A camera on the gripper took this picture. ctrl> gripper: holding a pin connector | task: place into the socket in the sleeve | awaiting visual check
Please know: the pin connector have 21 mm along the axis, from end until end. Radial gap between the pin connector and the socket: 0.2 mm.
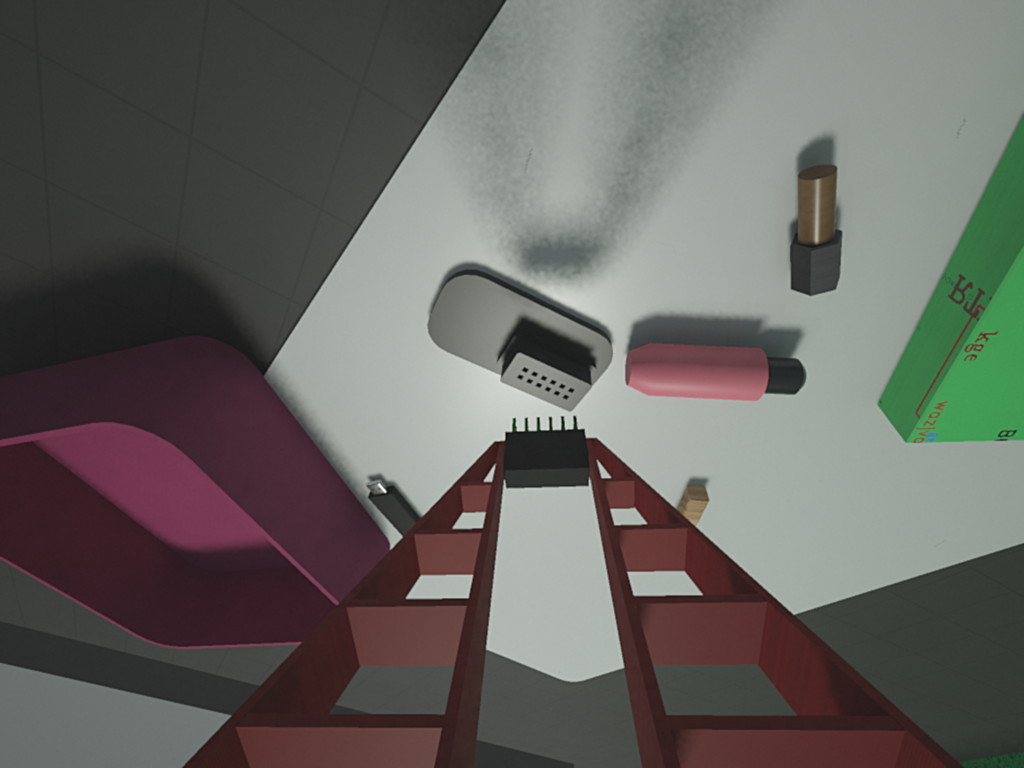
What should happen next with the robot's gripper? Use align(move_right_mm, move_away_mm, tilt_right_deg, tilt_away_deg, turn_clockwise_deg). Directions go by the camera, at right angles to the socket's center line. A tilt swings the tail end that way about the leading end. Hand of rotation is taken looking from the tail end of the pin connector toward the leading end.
align(0.1, 4.1, -3, 1, 31)

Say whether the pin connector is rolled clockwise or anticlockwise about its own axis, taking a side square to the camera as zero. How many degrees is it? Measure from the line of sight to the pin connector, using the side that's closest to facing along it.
0 degrees

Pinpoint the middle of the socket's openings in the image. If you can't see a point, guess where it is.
x=545, y=383

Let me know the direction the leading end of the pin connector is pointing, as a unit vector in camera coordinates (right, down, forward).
[0.03, -0.64, 0.77]

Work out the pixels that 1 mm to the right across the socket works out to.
3.0

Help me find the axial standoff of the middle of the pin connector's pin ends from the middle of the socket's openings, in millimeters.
22.2 mm

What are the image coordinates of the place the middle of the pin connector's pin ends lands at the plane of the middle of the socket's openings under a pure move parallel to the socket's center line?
x=545, y=374

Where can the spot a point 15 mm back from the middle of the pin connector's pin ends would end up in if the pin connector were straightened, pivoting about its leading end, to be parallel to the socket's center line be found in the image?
x=543, y=461
